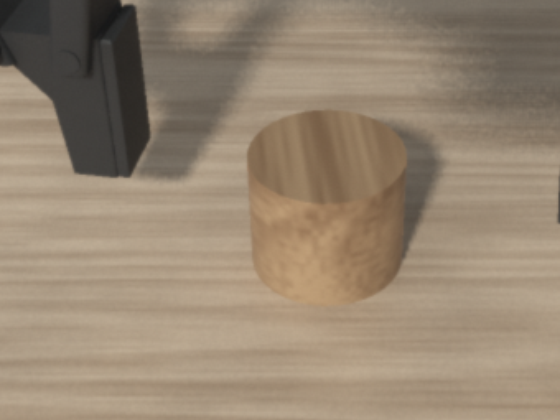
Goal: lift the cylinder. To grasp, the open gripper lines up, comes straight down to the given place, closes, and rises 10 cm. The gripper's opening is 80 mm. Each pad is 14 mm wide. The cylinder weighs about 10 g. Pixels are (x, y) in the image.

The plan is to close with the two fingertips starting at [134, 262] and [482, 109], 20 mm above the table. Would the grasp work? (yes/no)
yes
